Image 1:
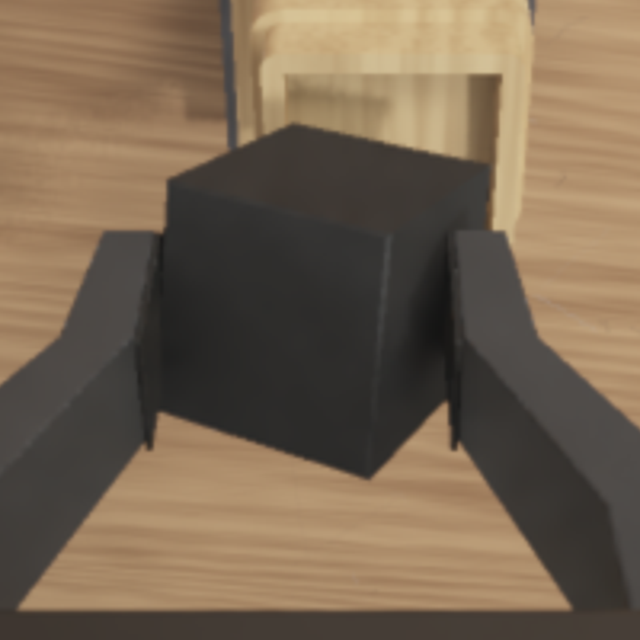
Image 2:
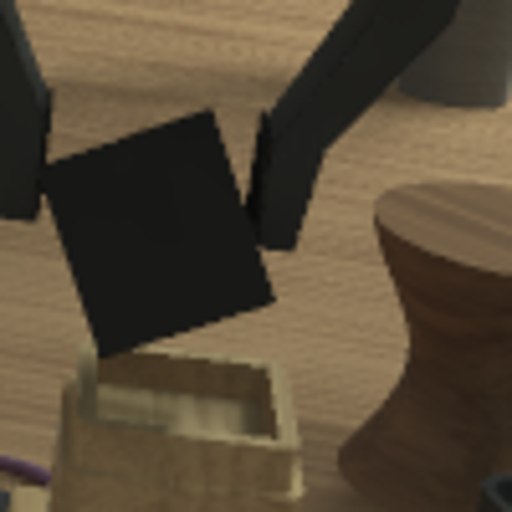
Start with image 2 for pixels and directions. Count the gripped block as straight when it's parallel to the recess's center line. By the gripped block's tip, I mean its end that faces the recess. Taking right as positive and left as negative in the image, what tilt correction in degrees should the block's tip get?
-27°
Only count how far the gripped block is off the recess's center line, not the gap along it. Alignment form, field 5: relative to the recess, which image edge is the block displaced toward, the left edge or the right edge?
Left edge
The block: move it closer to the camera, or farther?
Farther
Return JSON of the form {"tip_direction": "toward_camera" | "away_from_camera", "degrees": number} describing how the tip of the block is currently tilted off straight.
{"tip_direction": "toward_camera", "degrees": 21}
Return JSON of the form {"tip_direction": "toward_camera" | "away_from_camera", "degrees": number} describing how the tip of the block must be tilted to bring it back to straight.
{"tip_direction": "away_from_camera", "degrees": 21}
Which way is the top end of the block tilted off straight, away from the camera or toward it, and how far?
Away from the camera, 21 degrees
